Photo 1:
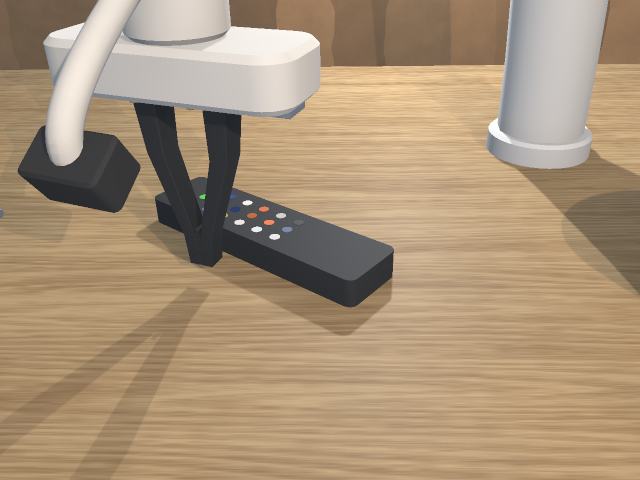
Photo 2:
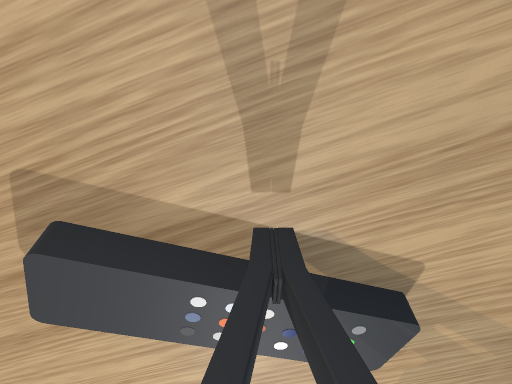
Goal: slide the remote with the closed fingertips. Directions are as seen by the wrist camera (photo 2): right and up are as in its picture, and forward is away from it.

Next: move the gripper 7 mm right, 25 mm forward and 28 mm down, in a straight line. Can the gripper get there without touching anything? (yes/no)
no

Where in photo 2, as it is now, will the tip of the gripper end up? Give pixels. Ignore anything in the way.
[283, 290]

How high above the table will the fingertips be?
10 mm
